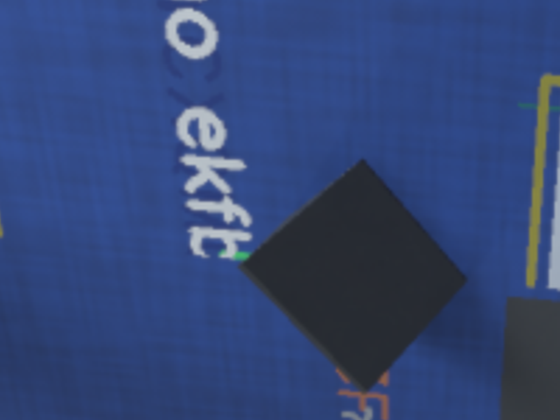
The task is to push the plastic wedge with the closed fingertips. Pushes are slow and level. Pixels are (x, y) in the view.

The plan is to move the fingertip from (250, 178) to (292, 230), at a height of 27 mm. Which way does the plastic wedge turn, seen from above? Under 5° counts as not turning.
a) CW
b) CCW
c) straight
c
